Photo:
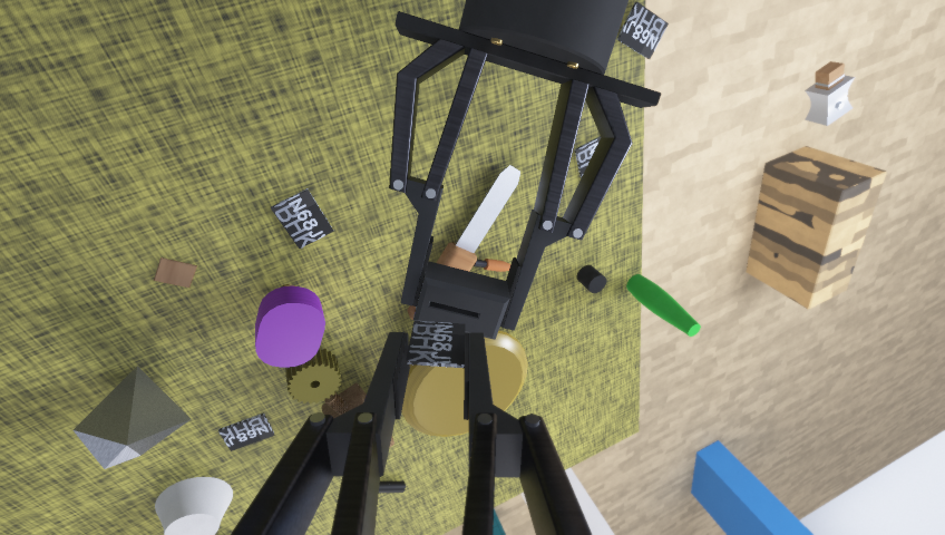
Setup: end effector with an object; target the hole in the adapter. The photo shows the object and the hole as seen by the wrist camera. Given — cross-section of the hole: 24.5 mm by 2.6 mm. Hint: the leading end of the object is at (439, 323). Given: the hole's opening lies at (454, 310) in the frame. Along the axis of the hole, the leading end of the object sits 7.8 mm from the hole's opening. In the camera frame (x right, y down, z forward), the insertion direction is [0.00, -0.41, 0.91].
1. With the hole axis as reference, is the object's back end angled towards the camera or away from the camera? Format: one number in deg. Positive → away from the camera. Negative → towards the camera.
0
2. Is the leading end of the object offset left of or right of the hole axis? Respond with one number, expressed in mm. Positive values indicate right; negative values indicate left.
-6.4
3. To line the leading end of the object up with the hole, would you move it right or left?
right
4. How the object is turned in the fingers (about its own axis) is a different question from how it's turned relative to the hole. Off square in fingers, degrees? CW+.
+4°
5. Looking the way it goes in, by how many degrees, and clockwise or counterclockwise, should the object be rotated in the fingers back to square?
It should be rotated 4° counterclockwise back to square.
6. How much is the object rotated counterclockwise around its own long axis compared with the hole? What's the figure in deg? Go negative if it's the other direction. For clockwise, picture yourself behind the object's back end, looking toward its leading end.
+11
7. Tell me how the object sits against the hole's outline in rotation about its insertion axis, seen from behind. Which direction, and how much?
Counterclockwise, 11 degrees
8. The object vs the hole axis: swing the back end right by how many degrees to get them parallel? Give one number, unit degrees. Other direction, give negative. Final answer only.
0
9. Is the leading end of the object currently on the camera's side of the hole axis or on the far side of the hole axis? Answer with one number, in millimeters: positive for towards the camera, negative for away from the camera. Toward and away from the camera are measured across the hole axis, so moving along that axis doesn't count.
-3.6
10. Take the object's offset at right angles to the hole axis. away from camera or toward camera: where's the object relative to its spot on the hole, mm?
away from camera, 3.6 mm
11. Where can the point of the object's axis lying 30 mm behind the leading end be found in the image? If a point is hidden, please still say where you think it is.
(435, 361)
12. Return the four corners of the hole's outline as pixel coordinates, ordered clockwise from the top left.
(430, 301), (479, 313), (477, 318), (429, 306)
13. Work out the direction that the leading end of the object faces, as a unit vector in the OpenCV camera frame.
[0.00, -0.41, 0.91]
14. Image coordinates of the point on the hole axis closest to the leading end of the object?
(453, 318)
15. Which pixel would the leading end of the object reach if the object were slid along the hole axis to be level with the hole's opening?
(440, 315)
